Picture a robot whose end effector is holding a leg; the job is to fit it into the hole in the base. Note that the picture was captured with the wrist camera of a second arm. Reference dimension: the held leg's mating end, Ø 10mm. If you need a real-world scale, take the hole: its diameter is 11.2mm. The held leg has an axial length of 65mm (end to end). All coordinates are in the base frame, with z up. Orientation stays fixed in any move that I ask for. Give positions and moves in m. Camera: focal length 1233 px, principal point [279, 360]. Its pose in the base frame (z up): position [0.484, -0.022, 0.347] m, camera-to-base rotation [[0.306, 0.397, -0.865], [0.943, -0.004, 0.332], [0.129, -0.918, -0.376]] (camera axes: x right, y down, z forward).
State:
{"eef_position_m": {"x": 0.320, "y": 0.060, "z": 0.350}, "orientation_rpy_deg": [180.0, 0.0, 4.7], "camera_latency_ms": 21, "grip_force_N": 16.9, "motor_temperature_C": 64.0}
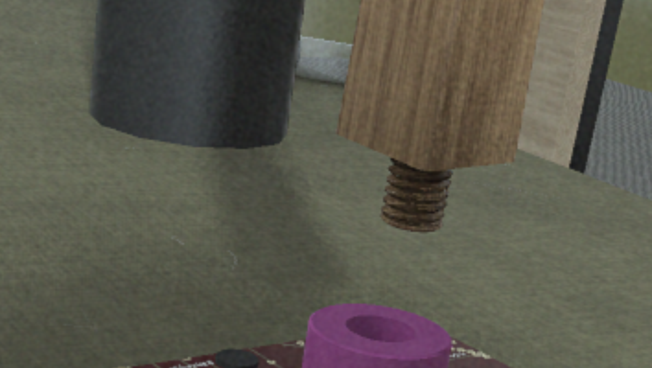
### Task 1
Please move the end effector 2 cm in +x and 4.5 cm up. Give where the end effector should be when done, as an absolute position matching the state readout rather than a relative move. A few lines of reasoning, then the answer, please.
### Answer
Now at {"x": 0.320, "y": 0.060, "z": 0.350}
Move by {"x": 0.020, "y": 0.000, "z": 0.045}
x: 0.320 + 0.020 = 0.340
y: 0.060 + 0.000 = 0.060
z: 0.350 + 0.045 = 0.395
Answer: {"x": 0.340, "y": 0.060, "z": 0.395}
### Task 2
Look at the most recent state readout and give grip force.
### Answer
16.9 N
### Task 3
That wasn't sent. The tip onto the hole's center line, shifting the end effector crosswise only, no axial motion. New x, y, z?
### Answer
{"x": 0.323, "y": 0.056, "z": 0.350}
